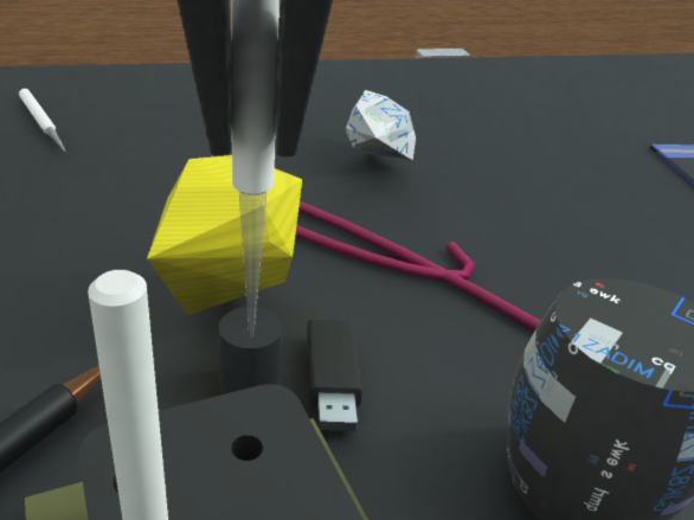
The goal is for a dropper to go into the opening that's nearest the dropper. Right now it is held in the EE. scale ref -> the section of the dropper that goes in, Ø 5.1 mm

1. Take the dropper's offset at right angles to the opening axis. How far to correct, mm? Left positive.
0.7 mm
